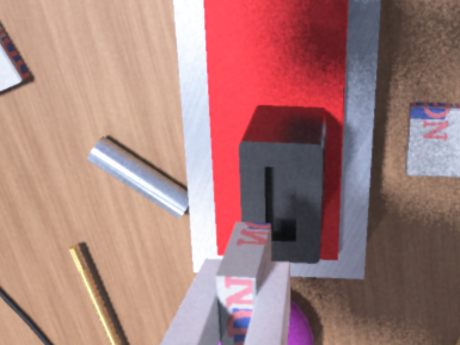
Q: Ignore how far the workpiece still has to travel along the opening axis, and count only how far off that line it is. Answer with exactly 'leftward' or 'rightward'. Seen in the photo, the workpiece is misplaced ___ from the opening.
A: leftward
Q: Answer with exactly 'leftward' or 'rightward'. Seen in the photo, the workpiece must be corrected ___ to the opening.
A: rightward
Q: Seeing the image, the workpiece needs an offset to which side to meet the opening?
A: The right
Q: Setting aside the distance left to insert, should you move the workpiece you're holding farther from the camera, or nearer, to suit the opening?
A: Nearer
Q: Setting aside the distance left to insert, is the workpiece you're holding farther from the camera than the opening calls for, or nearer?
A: Farther
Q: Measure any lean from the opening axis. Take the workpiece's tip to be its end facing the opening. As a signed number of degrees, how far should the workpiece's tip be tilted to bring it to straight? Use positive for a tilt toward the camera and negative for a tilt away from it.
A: -2°
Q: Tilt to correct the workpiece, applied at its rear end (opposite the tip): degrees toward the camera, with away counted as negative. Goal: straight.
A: 2°
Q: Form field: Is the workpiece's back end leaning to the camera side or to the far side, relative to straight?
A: The back end leans 2° to the far side.
